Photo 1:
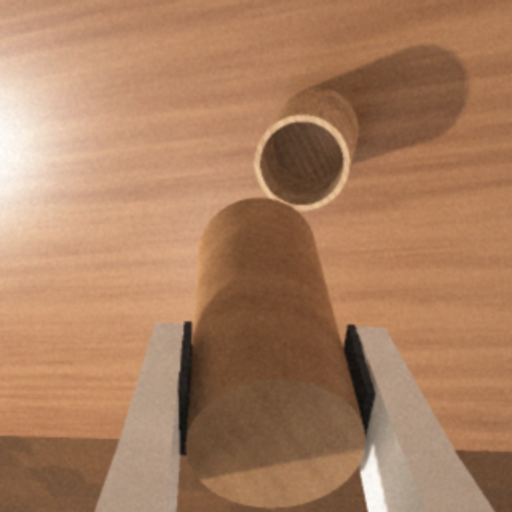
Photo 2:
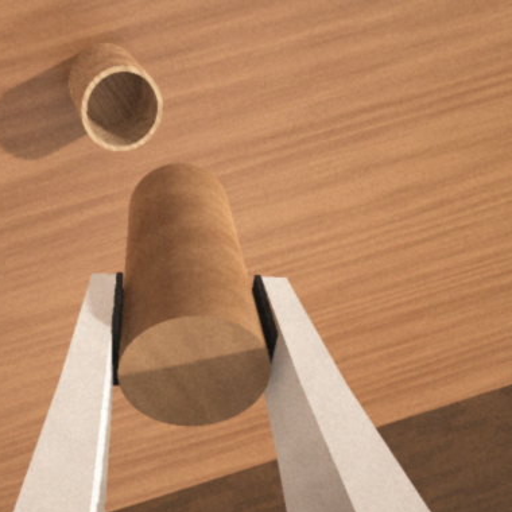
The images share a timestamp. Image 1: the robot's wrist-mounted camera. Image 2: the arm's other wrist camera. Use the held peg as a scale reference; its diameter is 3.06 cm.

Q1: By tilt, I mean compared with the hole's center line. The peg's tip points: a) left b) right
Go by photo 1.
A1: a
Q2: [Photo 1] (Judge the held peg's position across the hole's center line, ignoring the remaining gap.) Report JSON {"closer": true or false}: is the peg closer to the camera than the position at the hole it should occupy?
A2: {"closer": true}
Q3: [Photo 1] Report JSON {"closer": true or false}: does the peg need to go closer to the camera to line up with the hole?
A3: {"closer": false}
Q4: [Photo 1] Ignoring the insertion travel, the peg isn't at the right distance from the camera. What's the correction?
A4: Move it farther from the camera.
